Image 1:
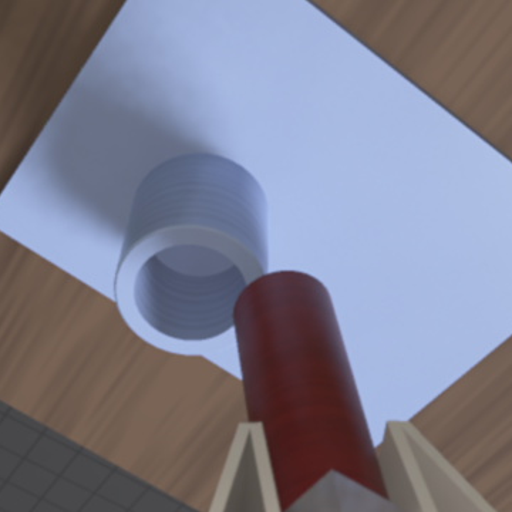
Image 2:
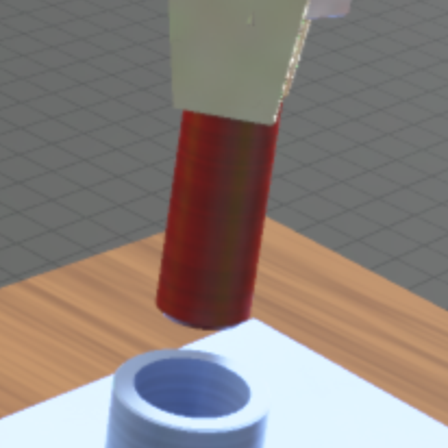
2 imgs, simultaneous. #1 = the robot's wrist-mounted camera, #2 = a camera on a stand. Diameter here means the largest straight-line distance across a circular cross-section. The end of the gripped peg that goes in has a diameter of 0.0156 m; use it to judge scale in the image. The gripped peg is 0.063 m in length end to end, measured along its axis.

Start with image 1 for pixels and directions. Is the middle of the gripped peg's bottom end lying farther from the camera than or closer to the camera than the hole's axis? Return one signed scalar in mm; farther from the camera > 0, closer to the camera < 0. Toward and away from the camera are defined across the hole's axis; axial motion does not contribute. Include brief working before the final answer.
Image 1: tip at (281, 308), hole at (190, 294)
Image 2: tip at (201, 315), hole at (192, 387)
Let g be the gap along the axis, d the offset away from image 1's camera, and s the offset to the right in image 1
s ≈ 14.7 mm
In image 1 it looks 0.4 mm out along the axis: 0.55 g + 0.83 d - 0.07 s = 0.4
In image 2 it looks 11.7 mm out along the axis: 0.87 g - 0.05 d + 0.49 s = 11.7
Solving: g = 5.1 mm, d = -1.6 mm
Answer: -1.6

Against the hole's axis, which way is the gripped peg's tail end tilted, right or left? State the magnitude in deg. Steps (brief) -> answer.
Tip at (281, 308)
30 mm back along its center line: (309, 435)
If it were straight, that would be at (281, 435)
The difference has a component of 27.7 px right
At about 7.53 px/mm, that's 27.7 / 7.53 = 3.7 mm
Its tail end leans asin(3.7 / 30) = 7° that way, so its tip points left
Answer: Right, 7 degrees
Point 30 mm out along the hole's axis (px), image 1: (174, 413)
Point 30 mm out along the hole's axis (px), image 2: (215, 215)
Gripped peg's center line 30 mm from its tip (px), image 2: (227, 139)
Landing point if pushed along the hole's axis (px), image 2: (198, 342)
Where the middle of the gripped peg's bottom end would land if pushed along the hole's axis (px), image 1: (281, 290)
